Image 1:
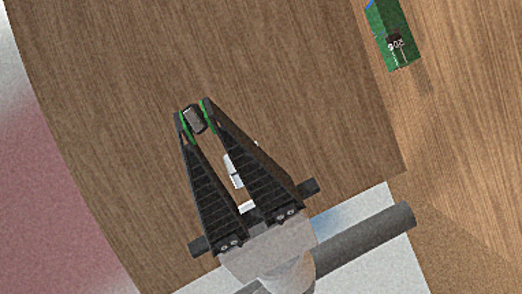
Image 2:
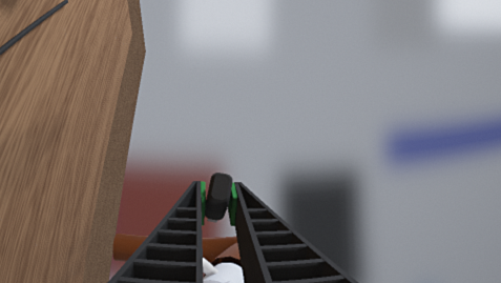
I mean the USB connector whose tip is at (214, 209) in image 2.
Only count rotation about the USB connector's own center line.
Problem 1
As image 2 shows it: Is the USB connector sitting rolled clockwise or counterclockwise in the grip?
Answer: clockwise
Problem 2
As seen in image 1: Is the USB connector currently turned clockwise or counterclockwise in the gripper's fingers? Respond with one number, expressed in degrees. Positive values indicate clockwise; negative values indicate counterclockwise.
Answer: -10
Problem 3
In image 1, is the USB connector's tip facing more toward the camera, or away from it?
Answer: toward
